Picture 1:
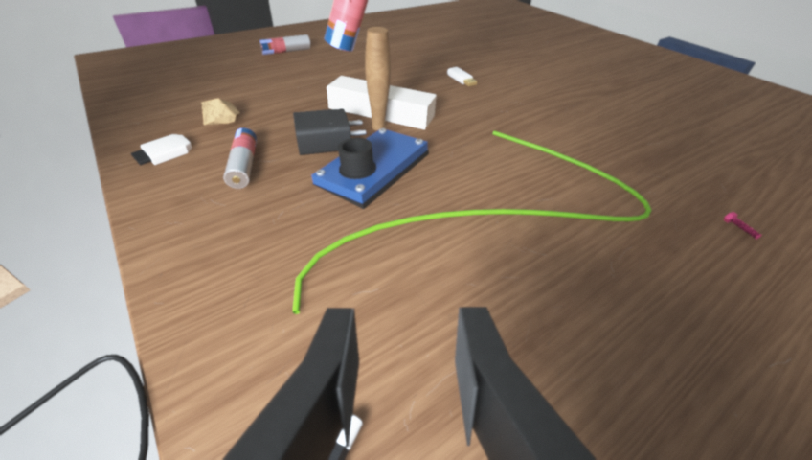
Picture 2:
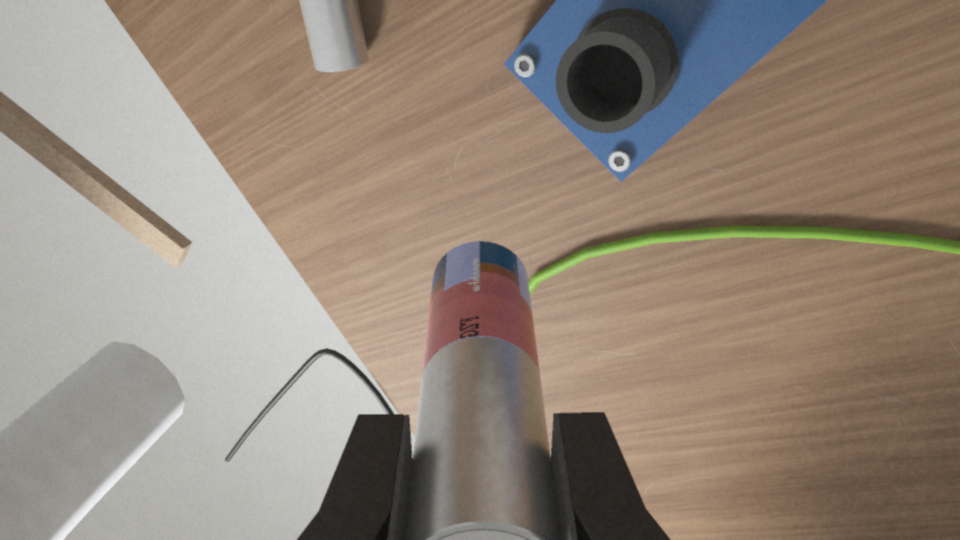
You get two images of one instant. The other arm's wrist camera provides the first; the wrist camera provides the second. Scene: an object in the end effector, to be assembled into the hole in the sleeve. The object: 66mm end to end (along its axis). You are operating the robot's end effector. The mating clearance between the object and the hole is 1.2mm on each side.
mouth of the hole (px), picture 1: (354, 145)
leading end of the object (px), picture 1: (338, 44)
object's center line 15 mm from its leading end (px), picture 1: (345, 19)
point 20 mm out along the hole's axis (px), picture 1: (351, 121)
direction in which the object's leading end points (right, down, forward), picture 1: [-0.38, 0.74, 0.55]
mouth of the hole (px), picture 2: (603, 84)
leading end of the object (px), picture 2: (480, 282)
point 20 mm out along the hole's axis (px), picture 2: (581, 106)
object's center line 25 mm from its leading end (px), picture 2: (480, 362)
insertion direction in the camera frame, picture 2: [0.41, -0.48, 0.78]
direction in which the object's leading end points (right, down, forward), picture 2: [0.00, -0.49, 0.87]
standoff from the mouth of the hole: 78.5 mm
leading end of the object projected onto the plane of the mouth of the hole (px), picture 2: (596, 144)
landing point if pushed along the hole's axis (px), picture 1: (353, 156)

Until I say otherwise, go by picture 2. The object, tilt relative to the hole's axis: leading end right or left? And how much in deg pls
24° left

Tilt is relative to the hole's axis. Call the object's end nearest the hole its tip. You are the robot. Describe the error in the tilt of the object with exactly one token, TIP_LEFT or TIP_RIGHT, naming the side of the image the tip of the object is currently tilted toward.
TIP_LEFT

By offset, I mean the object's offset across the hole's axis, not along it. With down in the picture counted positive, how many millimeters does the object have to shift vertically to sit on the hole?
-16.9 mm

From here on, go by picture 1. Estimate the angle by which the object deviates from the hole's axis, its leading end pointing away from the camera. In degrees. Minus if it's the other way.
0
